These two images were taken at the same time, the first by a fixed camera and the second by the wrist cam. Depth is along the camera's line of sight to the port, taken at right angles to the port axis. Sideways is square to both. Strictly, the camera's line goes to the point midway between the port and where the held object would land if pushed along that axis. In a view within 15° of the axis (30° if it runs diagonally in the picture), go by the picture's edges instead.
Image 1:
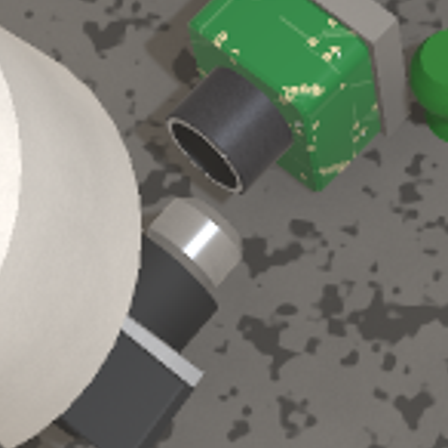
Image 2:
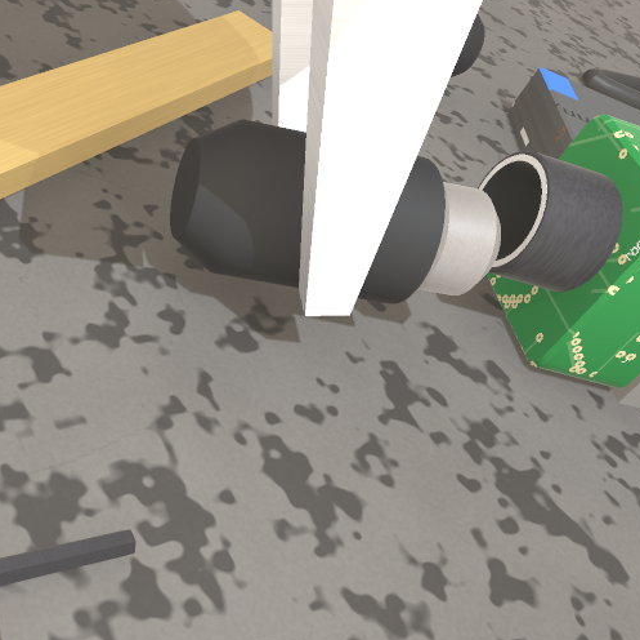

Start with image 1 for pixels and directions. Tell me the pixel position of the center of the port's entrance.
(204, 155)
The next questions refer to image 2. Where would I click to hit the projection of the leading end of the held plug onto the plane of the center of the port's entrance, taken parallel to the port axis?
(519, 257)
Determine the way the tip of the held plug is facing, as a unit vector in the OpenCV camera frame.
[0.97, 0.16, 0.18]
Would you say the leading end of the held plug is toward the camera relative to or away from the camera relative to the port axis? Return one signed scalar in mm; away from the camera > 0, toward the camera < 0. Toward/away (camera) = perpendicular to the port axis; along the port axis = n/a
-8.9
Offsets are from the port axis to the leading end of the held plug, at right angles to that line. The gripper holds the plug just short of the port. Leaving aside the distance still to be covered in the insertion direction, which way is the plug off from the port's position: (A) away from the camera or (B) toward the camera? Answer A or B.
B
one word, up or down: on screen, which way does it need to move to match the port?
up
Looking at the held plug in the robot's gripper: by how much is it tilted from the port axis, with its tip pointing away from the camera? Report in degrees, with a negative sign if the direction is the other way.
-1.6
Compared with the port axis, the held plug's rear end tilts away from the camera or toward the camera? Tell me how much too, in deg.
Away, 1.6 degrees
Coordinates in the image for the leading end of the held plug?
(477, 245)
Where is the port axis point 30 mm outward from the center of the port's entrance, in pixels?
(359, 166)
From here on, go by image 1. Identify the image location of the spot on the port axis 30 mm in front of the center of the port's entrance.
(104, 255)
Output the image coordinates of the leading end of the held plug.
(216, 218)
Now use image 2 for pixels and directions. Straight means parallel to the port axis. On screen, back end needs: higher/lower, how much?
Higher, 5.0°
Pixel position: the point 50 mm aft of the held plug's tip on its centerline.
(199, 191)
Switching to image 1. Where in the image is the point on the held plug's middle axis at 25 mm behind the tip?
(136, 309)
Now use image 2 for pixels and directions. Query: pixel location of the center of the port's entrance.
(504, 210)
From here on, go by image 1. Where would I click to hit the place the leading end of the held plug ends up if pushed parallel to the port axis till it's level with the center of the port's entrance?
(244, 190)
